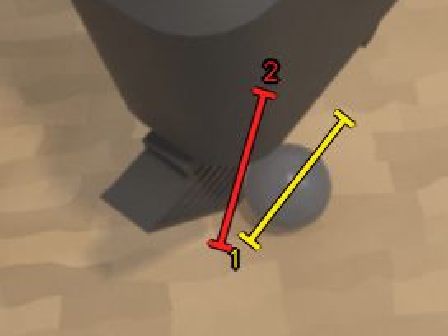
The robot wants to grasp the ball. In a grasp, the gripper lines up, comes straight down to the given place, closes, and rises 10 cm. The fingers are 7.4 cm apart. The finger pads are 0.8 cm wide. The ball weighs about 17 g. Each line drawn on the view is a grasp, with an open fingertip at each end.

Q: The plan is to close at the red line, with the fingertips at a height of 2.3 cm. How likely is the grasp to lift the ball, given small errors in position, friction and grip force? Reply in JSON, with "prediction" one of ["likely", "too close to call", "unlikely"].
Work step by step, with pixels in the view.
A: Open fingertips: (219, 245) and (264, 93)
Way in: clear.
The fingers overlap it by 0.4 cm from their tips.
They only catch its edge, so the first finger pushes it aside.
Answer: {"prediction": "unlikely"}
